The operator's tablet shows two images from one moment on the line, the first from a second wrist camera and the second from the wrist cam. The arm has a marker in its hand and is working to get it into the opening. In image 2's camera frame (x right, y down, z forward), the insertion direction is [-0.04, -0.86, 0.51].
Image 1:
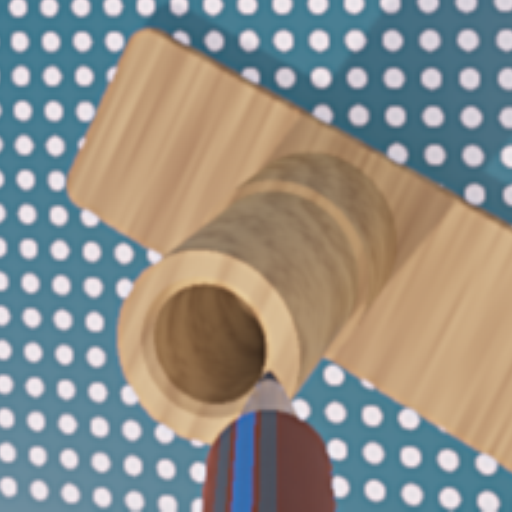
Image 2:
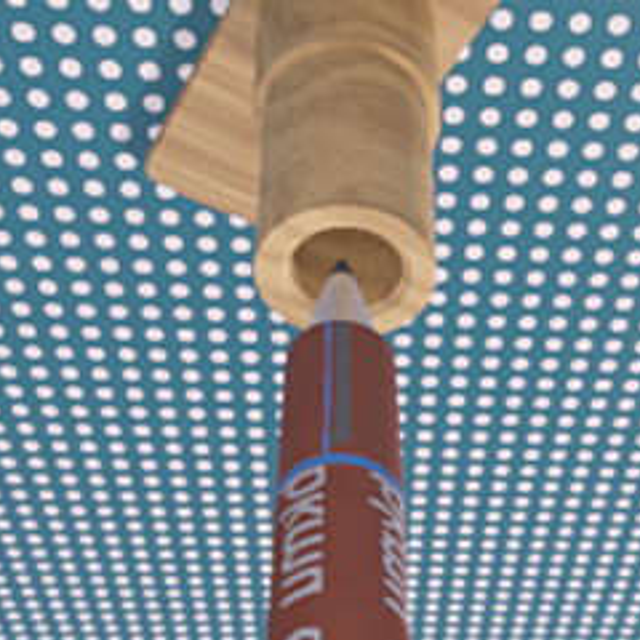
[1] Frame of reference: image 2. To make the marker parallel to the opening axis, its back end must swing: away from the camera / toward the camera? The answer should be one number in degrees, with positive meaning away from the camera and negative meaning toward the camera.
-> 17

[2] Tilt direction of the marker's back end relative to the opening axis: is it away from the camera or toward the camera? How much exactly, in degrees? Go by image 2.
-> toward, 17 deg
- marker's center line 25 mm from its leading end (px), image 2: [340, 341]
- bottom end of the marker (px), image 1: [269, 375]
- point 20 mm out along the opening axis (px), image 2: [345, 361]
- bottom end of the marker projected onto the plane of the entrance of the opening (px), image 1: [290, 348]
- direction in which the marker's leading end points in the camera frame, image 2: [-0.06, -0.67, 0.74]

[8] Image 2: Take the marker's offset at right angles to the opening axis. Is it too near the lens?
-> Yes

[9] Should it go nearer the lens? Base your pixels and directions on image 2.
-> No
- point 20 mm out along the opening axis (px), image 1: [160, 394]
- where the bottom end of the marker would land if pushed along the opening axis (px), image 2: [342, 212]
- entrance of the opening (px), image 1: [206, 347]
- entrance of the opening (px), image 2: [346, 275]
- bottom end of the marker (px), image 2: [341, 262]
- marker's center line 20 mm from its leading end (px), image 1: [269, 430]

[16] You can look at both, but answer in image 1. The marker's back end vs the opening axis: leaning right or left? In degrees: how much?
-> right, 17 deg

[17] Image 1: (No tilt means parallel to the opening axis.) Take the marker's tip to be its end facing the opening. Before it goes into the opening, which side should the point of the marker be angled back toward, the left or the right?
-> It should be angled back toward the right.

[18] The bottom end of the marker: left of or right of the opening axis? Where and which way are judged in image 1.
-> right

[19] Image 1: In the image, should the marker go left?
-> Yes
